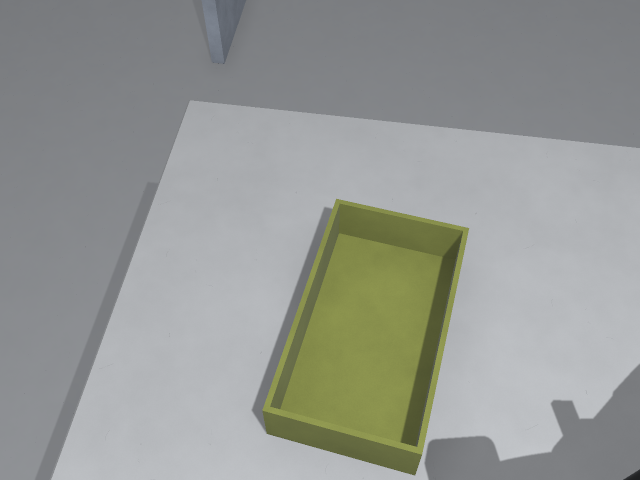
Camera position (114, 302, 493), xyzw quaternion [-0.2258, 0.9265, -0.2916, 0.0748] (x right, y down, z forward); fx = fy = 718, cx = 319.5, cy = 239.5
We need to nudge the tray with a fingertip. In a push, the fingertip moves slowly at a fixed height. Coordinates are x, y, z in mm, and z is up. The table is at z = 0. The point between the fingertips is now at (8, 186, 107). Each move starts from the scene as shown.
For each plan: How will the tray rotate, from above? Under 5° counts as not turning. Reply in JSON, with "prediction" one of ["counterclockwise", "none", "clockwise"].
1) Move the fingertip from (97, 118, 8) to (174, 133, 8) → {"prediction": "clockwise"}
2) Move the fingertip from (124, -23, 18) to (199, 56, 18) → {"prediction": "counterclockwise"}
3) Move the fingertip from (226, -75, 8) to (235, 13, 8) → {"prediction": "counterclockwise"}
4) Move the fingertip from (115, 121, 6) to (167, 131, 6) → {"prediction": "clockwise"}
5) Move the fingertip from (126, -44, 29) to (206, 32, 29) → {"prediction": "counterclockwise"}
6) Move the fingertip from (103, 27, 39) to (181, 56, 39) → {"prediction": "none"}
